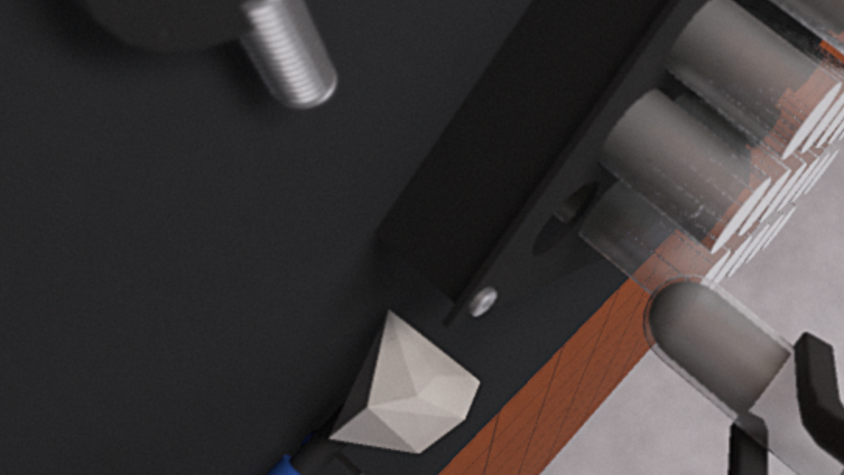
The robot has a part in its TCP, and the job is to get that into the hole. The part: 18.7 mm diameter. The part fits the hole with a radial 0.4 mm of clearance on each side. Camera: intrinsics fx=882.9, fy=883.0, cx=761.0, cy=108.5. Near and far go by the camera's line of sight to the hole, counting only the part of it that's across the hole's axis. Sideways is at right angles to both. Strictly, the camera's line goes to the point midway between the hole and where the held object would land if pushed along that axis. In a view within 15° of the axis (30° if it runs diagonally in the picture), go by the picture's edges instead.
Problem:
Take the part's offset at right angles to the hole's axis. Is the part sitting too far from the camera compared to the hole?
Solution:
Yes
